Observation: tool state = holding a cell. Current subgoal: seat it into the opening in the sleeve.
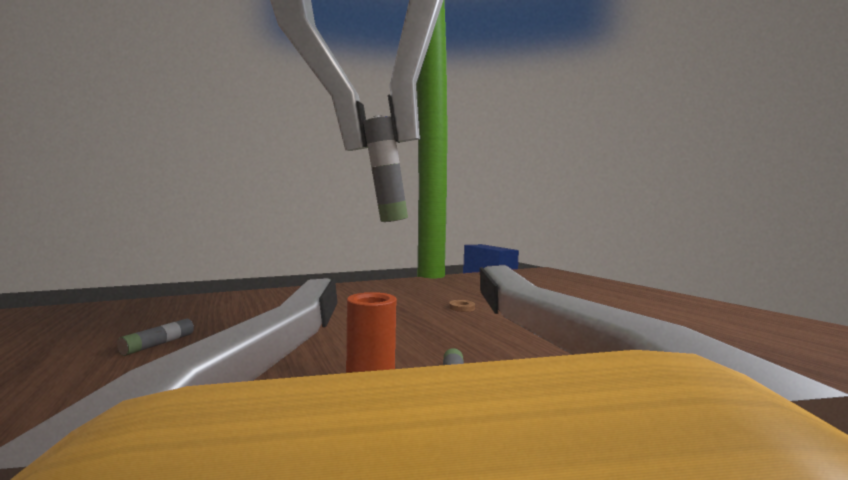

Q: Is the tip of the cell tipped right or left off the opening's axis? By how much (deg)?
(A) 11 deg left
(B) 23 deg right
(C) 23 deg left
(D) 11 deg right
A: D
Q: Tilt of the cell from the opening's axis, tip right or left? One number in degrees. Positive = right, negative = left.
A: +11
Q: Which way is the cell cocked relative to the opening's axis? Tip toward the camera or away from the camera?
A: Away
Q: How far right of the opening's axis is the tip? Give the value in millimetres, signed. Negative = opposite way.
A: +11.0
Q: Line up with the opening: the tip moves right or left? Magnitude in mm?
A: 11.0 mm left
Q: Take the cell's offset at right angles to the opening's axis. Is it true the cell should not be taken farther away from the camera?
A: No
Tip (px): x=394, y=219
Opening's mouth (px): x=371, y=298
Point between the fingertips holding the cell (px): x=382, y=144
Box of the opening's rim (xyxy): [356, 294, 386, 301]
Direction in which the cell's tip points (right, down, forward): [0.15, 0.97, 0.17]
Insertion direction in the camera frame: [-0.03, 1.00, 0.08]
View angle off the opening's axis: 76 deg
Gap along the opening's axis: 43.1 mm
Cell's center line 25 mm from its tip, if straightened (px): x=395, y=170
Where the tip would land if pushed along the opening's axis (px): x=392, y=302
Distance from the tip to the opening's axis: 14.3 mm
